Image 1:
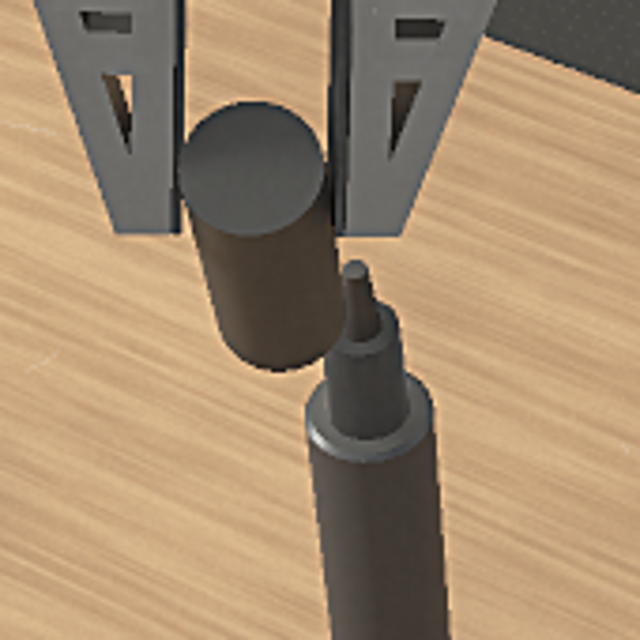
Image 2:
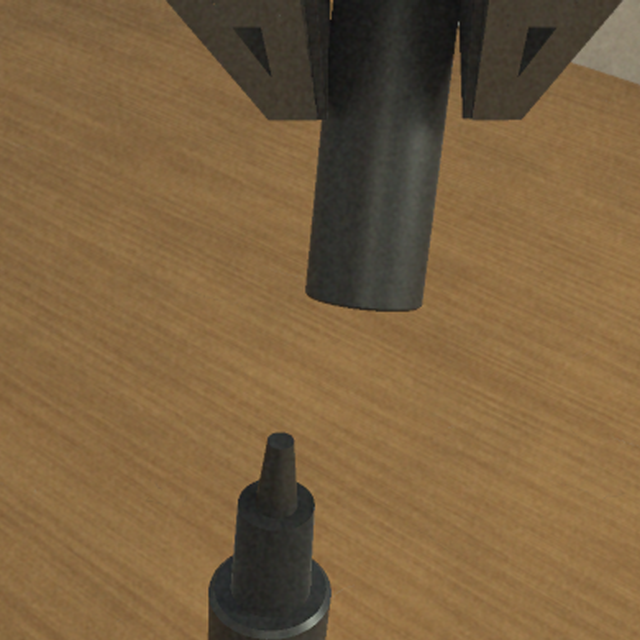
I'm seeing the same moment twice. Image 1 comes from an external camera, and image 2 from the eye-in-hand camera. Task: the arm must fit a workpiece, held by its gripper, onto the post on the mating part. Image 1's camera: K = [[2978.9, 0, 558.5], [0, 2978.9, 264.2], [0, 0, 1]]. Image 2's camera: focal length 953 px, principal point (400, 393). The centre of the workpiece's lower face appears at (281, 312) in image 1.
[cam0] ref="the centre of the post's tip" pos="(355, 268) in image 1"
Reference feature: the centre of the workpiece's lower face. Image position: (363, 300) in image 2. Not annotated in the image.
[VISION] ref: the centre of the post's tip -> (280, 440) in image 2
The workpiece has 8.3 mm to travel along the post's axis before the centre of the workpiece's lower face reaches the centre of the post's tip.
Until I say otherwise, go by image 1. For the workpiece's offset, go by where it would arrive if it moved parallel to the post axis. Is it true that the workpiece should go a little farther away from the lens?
Yes
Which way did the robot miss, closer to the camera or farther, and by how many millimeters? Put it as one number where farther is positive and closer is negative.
-12 mm
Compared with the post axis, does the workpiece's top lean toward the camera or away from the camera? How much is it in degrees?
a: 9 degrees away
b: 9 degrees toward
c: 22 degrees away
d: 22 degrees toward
d
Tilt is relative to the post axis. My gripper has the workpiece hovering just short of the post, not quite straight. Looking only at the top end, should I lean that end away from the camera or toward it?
Away from the camera.
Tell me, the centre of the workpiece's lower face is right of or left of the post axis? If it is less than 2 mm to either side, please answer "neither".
left
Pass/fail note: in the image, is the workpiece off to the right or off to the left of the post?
Off to the left
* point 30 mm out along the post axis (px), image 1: (331, 29)
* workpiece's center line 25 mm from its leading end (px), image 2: (393, 30)
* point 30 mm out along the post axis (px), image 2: (302, 127)
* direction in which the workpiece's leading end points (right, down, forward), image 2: [-0.12, 0.96, 0.25]
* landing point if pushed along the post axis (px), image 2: (355, 368)
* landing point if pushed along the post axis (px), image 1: (289, 373)
